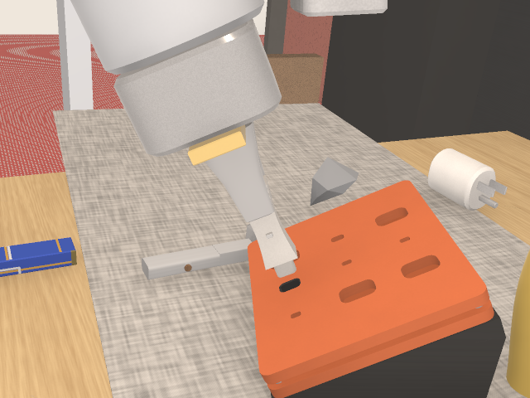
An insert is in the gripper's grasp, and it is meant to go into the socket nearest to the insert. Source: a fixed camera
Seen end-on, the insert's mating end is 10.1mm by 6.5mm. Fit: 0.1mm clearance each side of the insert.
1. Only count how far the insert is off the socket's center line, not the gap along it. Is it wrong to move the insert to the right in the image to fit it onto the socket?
Yes
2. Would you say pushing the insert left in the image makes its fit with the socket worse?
No
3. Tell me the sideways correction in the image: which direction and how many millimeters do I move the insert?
Left, 1.6 mm
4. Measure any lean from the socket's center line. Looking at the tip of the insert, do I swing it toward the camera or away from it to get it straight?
Away
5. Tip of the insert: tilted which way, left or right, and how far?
2° to the left
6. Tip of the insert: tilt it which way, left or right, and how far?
2° to the right
